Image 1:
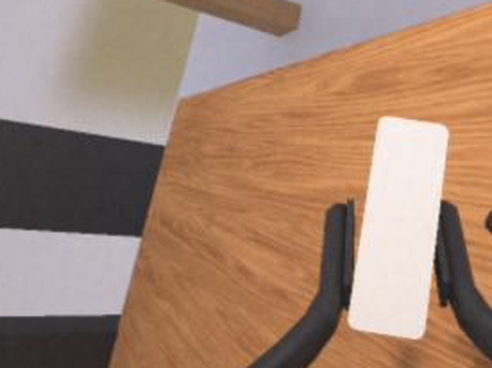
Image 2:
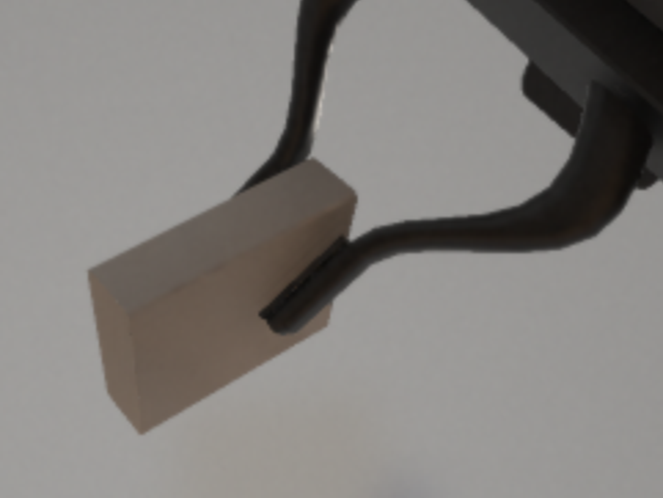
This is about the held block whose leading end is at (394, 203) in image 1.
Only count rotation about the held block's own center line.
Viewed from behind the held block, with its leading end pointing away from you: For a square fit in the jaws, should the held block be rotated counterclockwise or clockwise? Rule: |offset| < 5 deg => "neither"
Counterclockwise
